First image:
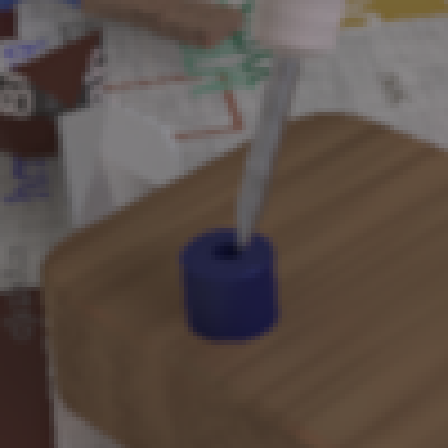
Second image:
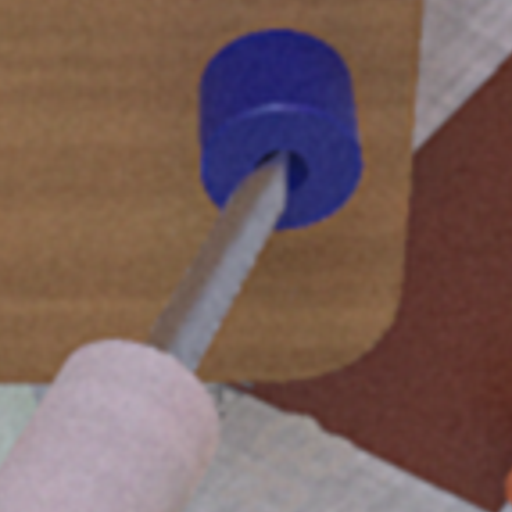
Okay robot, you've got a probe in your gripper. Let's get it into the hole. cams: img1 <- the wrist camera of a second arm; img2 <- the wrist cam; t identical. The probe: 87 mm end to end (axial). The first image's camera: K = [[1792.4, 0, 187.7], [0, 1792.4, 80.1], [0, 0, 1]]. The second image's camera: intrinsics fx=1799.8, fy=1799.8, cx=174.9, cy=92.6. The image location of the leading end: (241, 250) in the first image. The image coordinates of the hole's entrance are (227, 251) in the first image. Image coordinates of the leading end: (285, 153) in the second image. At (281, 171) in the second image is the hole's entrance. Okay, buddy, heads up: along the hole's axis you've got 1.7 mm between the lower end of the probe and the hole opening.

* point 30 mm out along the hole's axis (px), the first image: (212, 72)
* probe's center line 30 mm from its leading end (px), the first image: (287, 57)
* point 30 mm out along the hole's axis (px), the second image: (300, 426)
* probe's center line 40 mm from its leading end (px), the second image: (100, 477)
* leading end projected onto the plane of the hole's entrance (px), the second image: (284, 140)
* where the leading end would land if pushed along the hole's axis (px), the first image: (242, 259)

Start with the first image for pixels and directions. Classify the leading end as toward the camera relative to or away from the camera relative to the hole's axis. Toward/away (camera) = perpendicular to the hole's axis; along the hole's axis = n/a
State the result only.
toward

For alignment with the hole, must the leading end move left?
yes

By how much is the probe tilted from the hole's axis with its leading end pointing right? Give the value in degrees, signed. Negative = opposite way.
-17

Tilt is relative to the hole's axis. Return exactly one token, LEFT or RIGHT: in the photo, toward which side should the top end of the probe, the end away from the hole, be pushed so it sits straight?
LEFT

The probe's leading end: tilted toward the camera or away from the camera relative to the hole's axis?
toward

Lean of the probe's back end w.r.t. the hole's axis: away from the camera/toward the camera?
away

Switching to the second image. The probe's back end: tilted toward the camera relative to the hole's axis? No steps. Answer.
yes

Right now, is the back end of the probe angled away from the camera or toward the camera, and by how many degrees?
Toward the camera, 4 degrees

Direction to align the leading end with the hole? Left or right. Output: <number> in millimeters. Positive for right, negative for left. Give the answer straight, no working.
-0.4

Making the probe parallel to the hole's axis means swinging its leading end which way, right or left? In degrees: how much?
left, 21°

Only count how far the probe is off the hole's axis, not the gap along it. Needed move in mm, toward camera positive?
-3.4 mm

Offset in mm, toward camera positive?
3.4 mm
